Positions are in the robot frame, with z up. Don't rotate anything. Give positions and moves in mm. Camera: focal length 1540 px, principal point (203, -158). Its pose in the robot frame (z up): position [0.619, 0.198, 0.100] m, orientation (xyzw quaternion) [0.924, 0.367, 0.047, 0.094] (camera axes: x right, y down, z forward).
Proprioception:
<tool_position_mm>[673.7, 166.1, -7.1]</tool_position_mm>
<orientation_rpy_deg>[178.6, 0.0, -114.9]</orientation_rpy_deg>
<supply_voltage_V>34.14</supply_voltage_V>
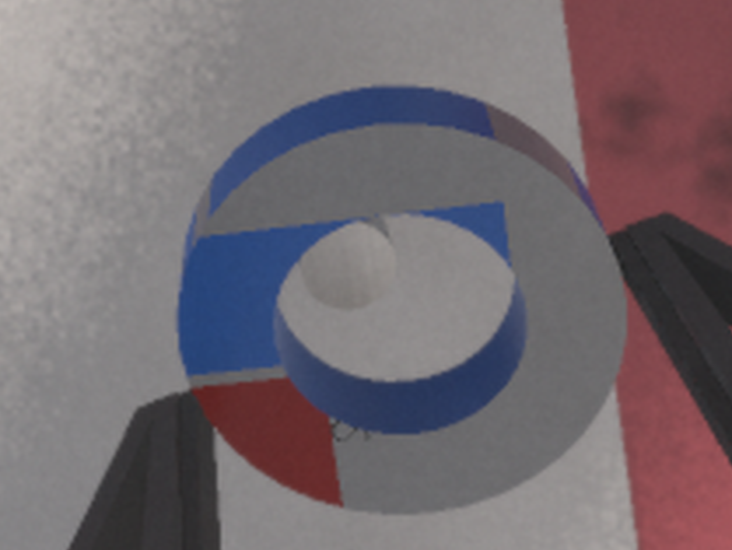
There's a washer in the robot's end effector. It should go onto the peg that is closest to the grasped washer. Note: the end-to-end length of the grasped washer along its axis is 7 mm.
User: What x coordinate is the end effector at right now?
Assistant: 673.7

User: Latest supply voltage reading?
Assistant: 34.14 V

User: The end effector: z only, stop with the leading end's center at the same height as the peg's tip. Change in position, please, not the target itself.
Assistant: [0.0, 0.0, -5.3]
